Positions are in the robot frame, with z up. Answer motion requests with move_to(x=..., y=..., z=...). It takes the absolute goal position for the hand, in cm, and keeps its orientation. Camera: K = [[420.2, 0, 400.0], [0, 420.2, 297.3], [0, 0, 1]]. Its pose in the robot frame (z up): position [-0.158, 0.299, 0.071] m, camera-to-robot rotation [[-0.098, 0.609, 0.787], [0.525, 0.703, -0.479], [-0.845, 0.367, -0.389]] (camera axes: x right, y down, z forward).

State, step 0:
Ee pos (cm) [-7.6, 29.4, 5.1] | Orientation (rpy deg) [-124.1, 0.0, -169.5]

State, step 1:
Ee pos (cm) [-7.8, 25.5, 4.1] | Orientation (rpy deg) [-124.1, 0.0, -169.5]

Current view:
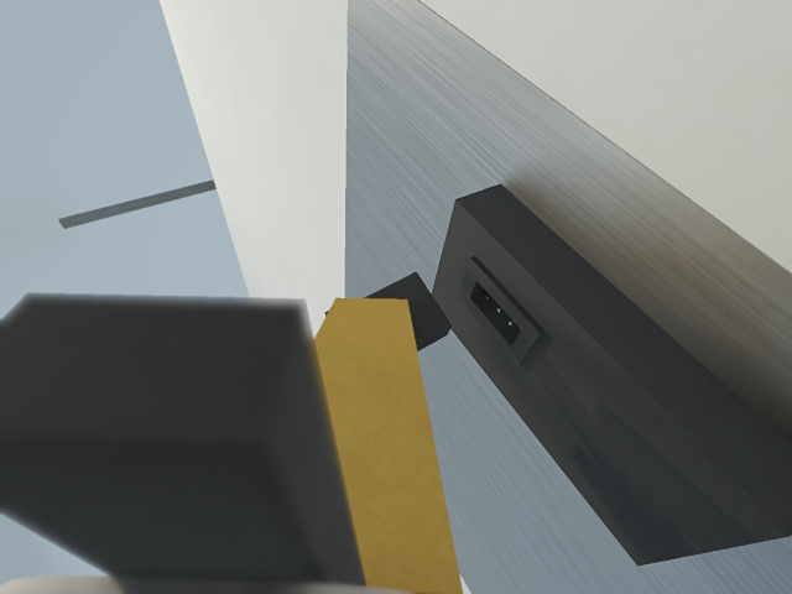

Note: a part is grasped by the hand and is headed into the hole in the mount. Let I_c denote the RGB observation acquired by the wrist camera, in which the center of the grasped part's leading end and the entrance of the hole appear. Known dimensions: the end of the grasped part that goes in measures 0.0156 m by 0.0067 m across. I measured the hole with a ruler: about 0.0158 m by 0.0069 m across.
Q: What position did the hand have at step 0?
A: [-7.6, 29.4, 5.1]
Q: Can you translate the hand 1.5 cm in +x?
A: move_to(x=-6.3, y=25.5, z=4.1)
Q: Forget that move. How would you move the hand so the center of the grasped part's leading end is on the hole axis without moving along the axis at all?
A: move_to(x=-7.8, y=26.4, z=4.1)
